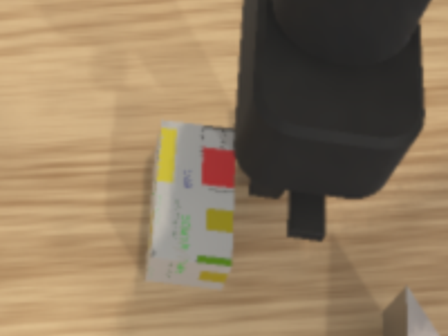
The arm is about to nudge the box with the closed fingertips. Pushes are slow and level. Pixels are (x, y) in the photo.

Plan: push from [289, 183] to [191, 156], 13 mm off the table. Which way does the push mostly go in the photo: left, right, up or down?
left

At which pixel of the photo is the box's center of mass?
[191, 203]

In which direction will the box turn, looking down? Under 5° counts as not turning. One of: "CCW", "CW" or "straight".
CCW
